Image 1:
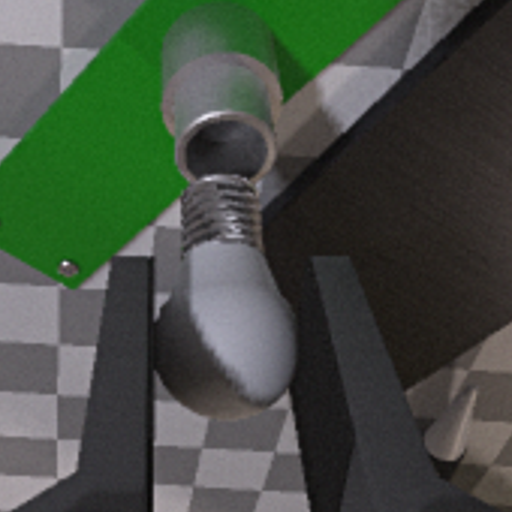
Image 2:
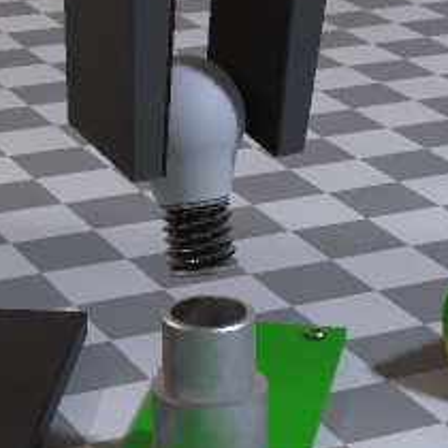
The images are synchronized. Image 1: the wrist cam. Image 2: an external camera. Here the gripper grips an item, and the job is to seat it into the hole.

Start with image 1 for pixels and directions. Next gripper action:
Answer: Swing the item's tail end 15° toward the camera, pivoting on its leading end. Shift the item 1.4 mm right and 3.0 mm toward the camera. Then slide it straight in.

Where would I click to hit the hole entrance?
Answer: (225, 155)

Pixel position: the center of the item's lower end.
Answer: (219, 195)

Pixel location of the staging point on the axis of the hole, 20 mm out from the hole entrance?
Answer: (233, 244)

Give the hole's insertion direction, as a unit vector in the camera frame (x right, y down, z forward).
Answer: [0.04, -0.73, 0.68]

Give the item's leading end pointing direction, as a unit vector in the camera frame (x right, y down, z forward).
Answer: [0.03, -0.88, 0.47]

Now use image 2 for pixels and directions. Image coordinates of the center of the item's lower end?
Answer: (204, 271)

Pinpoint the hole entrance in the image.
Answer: (208, 311)

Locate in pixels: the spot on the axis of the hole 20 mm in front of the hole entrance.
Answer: (207, 194)

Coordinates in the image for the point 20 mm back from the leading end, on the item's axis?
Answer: (186, 148)

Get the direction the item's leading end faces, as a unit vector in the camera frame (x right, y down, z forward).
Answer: [0.12, 0.97, 0.23]

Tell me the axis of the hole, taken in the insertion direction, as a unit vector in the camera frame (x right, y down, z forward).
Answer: [-0.02, 0.90, 0.44]

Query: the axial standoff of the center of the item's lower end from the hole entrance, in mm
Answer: 5.8 mm

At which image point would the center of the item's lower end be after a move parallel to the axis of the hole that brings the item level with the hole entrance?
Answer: (204, 303)

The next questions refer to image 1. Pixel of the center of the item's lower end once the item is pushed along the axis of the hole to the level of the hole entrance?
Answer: (218, 171)

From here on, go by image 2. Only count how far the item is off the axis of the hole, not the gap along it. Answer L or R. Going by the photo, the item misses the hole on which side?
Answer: L

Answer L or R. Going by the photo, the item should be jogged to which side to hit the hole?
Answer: R
